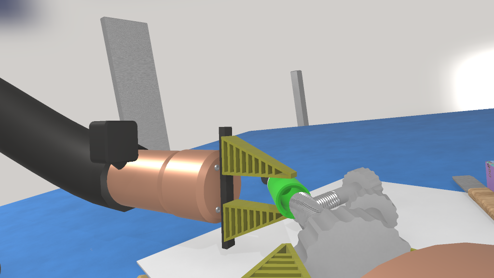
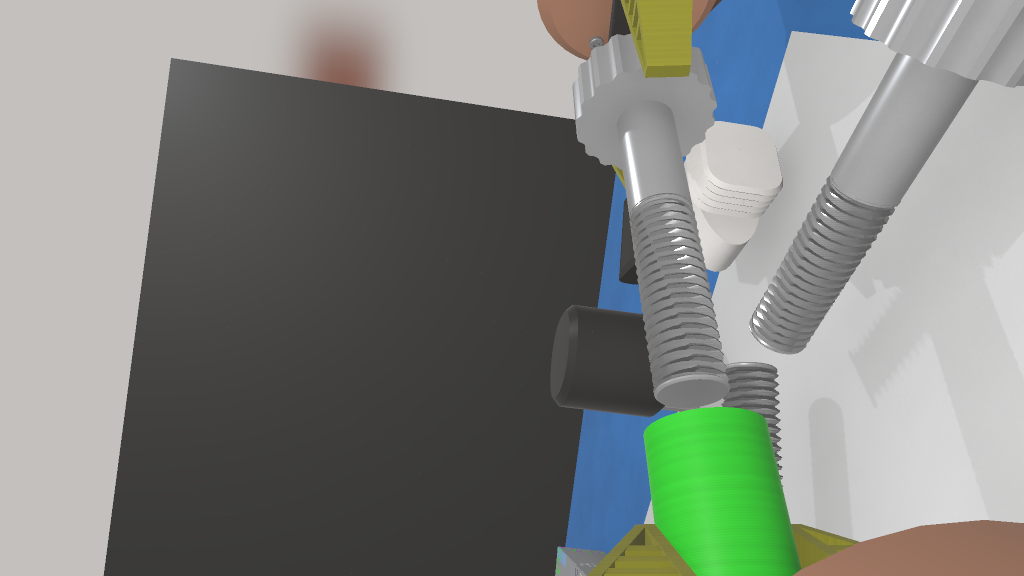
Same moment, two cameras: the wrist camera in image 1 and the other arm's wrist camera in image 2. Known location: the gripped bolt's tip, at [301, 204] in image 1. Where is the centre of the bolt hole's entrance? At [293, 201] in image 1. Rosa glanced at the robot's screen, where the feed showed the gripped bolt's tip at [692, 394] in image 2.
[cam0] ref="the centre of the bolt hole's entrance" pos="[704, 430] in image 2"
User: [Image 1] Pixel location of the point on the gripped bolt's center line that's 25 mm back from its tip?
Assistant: [310, 215]
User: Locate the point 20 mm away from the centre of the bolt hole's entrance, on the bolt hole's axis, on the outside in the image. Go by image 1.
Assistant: [299, 208]
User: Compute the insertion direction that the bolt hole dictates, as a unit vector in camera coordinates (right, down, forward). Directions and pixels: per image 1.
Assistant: [-0.02, -0.03, 1.00]
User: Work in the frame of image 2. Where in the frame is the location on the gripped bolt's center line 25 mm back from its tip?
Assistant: [674, 293]
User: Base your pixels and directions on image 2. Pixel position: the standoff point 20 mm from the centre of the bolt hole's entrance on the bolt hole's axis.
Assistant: [688, 341]
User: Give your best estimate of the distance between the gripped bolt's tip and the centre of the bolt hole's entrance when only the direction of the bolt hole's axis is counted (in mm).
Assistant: 9.2
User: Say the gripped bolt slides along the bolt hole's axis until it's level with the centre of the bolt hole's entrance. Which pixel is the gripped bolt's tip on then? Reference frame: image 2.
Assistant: [699, 436]
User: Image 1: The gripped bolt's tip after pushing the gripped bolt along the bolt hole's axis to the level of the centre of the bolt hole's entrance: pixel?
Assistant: [298, 200]
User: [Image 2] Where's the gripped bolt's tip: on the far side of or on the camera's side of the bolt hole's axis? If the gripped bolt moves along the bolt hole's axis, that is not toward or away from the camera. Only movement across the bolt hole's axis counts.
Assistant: Far side
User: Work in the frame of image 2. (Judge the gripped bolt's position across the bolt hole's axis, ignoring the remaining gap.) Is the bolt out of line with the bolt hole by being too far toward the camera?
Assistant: No
